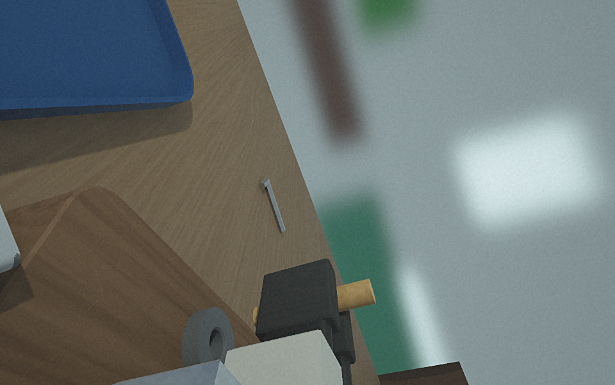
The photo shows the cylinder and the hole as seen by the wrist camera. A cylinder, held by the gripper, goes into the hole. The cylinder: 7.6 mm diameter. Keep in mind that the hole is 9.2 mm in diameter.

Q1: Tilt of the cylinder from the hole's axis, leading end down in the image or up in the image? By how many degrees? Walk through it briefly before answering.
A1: Leading end at (258, 318)
30 mm back along its center line: (344, 297)
If it were straight, that would be at (345, 300)
The difference has a component of 2.7 px up in the image
At about 3.36 px/mm, that's 2.7 / 3.36 = 0.8 mm
Its back end leans asin(0.8 / 30) = 2° that way, so its leading end points down in the image
So: 2° down
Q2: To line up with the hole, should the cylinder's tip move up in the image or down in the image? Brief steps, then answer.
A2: Leading end at (258, 318), hole at (218, 344)
Gap along the axis ≈ 13.0 mm
Pushed straight in, it lands at (222, 326)
Its miss has a component of 16.9 px up in the image
Scale that way ≈ 3.27 px/mm
Offset = 16.9 / 3.27 = 5.2 mm
So: Down
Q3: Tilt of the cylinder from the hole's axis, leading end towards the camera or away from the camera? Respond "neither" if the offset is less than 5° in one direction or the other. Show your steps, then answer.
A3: If it were straight, the cylinder would be seen about 68° from end-on
It's seen about 66° from end-on
Its back end leans 68 - 66 = 2° towards the camera, so its leading end points away from the camera
So: neither
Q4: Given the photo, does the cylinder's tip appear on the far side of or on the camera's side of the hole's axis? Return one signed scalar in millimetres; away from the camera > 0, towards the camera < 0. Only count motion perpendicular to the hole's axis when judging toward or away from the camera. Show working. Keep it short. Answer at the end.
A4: Leading end at (258, 318), hole at (218, 344)
Gap along the axis ≈ 13.0 mm
Pushed straight in, it lands at (222, 326)
Its miss has a component of 5.9 px away from the camera
Scale that way ≈ 1.51 px/mm
Offset = 5.9 / 1.51 = 3.9 mm
So: 3.9
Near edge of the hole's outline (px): (210, 346)
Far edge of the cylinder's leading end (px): (262, 318)
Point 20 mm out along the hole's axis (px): (276, 332)
